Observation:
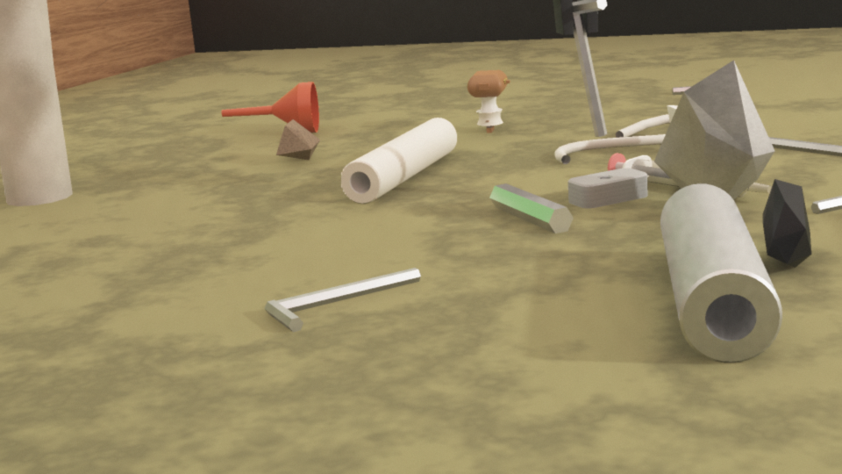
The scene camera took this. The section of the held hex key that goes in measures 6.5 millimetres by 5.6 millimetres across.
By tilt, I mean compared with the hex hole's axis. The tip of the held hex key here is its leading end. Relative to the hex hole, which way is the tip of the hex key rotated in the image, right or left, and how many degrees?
Right, 10 degrees

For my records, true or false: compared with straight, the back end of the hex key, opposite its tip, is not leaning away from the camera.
False

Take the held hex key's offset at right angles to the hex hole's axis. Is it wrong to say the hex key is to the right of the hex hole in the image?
Yes
